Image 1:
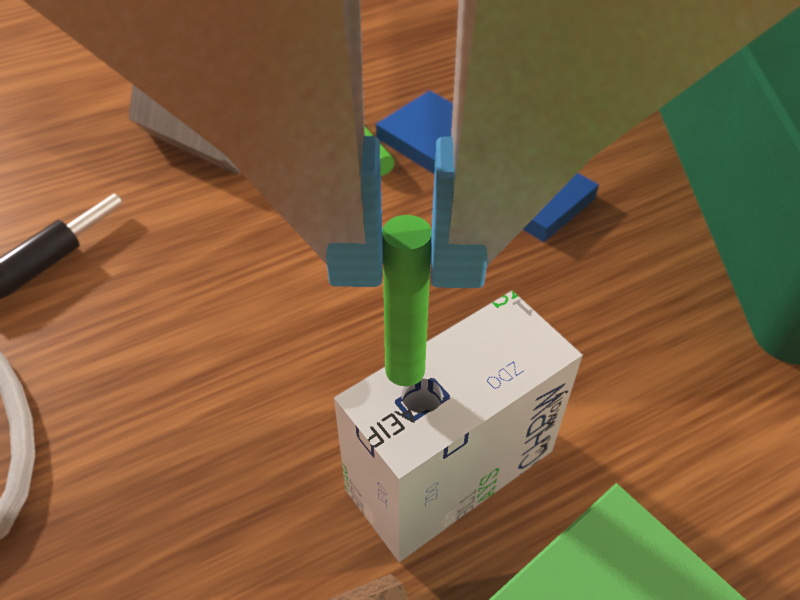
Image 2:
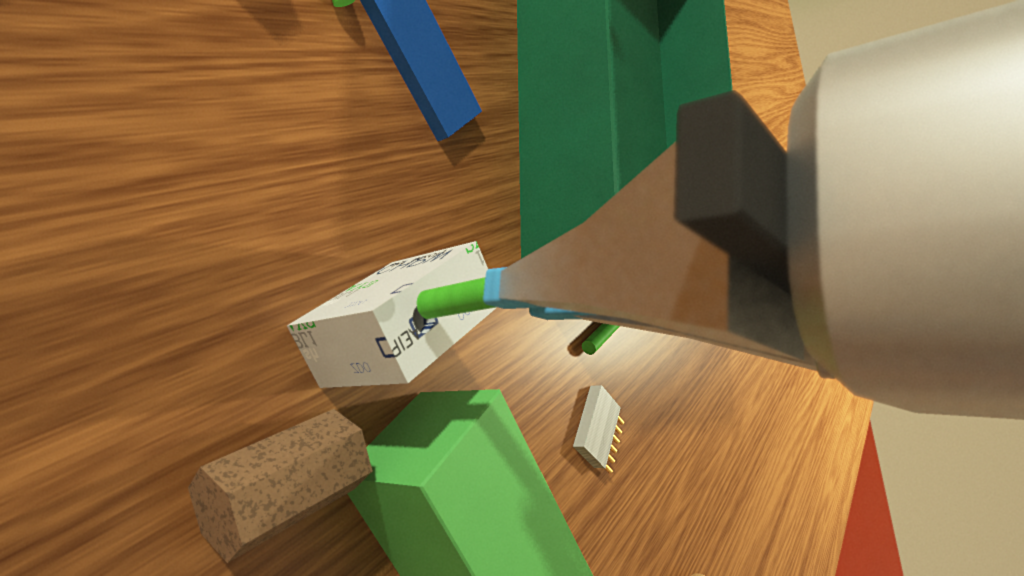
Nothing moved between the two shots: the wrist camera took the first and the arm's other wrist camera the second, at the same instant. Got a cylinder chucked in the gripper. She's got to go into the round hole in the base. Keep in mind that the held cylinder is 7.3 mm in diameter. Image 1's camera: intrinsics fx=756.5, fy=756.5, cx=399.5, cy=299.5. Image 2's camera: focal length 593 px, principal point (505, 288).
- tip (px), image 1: (405, 369)
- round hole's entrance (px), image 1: (422, 395)
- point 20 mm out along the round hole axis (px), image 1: (424, 329)
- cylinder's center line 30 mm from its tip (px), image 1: (406, 254)
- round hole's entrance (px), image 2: (423, 318)
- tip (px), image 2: (427, 304)
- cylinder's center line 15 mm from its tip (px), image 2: (471, 295)
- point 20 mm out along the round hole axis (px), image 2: (481, 309)
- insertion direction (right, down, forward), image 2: [-0.77, 0.13, 0.63]
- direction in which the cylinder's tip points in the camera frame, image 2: [-0.77, 0.15, 0.62]
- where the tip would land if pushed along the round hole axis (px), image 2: (415, 306)
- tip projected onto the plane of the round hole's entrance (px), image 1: (405, 383)
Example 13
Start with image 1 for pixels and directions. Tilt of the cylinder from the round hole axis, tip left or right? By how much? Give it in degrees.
0°
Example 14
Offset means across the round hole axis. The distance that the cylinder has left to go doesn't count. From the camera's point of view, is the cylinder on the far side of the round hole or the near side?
The far side
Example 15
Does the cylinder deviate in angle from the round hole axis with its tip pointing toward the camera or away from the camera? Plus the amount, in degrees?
toward, 1°
